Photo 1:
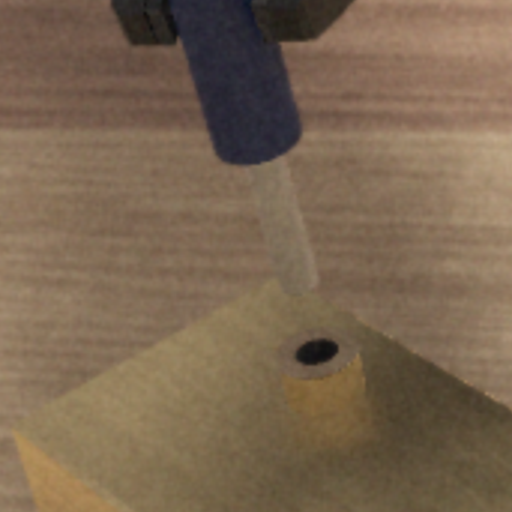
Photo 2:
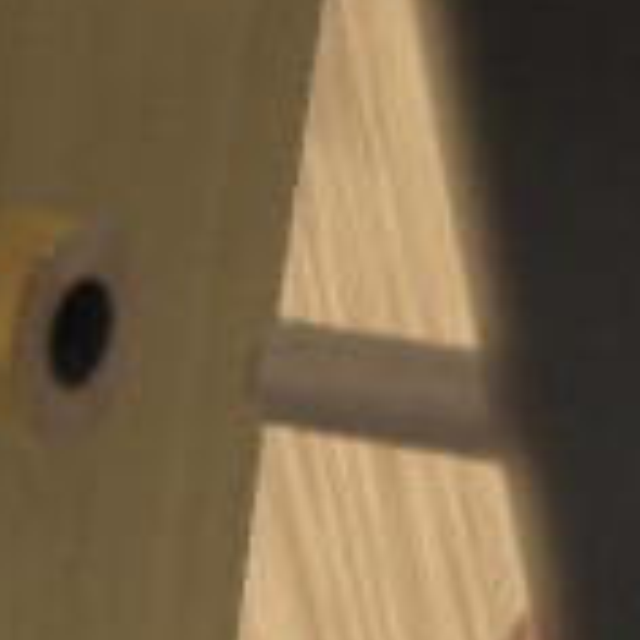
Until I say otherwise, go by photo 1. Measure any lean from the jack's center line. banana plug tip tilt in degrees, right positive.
2.3
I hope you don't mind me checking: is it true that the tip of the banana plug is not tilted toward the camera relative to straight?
Yes
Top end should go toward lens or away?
away
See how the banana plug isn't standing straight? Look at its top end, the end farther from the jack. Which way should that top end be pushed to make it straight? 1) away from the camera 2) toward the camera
1
